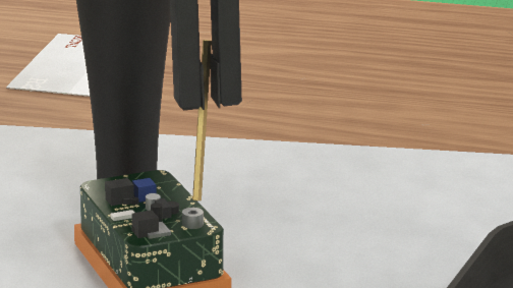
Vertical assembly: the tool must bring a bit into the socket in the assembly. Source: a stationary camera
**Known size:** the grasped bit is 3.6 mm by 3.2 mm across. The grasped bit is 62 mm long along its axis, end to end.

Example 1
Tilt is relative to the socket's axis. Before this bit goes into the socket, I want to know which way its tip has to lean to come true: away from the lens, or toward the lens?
Away from the lens
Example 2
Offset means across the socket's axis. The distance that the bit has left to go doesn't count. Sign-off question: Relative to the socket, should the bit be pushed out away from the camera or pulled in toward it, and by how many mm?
Out away from the camera, 4.1 mm
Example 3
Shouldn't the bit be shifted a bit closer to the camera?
No
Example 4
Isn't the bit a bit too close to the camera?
Yes
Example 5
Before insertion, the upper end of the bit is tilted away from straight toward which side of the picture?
Right
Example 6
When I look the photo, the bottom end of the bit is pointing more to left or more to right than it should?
left
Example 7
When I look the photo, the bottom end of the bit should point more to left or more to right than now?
right
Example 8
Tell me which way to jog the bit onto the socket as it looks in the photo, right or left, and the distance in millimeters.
Left, 1.6 millimeters
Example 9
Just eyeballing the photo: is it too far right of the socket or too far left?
It's too far right.
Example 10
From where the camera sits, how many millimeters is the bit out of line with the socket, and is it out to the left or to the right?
1.6 mm, to the right
